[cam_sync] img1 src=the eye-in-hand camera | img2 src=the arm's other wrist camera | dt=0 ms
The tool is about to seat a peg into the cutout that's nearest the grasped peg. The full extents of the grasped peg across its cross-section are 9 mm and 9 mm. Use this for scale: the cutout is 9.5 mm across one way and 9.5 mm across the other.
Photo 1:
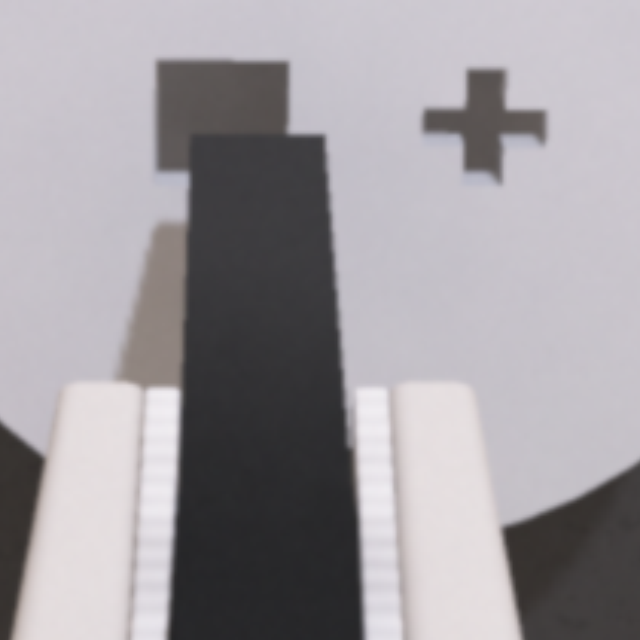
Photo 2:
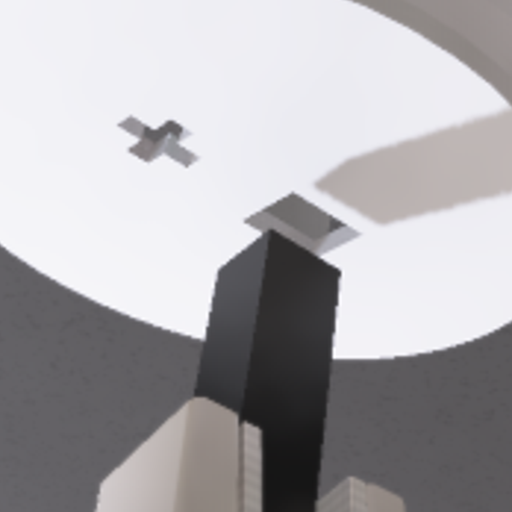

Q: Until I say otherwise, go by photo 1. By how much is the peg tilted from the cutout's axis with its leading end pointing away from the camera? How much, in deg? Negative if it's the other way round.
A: -11.3
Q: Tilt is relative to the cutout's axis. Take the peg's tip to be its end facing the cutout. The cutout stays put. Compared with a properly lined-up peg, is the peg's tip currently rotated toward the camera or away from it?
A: The tip is rotated 11.3° toward the camera.
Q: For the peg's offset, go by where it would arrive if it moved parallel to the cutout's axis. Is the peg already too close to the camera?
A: No
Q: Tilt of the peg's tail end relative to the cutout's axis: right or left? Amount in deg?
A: Right, 1.1°
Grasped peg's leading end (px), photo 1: [257, 189]
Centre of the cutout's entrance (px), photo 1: [221, 123]
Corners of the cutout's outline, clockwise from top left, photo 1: [154, 59], [290, 61], [287, 187], [154, 185]
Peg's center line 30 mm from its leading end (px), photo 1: [263, 489]
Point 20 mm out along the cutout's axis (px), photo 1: [215, 234]
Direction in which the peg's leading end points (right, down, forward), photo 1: [-0.02, -0.43, 0.90]
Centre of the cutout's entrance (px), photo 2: [301, 227]
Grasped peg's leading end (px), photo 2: [279, 267]
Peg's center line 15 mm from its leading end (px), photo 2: [261, 390]
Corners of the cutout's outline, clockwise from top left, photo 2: [241, 220], [293, 191], [363, 234], [309, 261]
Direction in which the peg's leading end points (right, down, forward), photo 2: [0.13, -0.70, 0.70]
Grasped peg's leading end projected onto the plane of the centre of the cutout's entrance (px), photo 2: [294, 210]
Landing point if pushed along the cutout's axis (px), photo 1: [257, 152]
